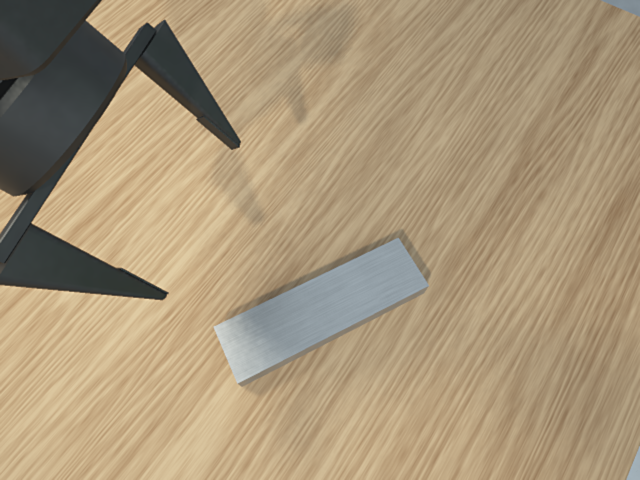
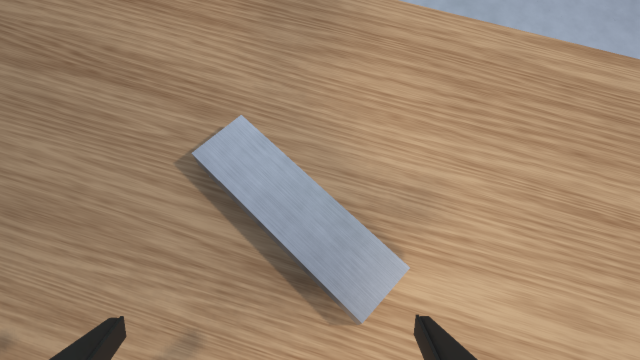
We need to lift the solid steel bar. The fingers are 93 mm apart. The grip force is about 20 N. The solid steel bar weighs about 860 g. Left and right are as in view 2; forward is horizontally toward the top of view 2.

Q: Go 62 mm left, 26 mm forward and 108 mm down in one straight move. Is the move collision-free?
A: No
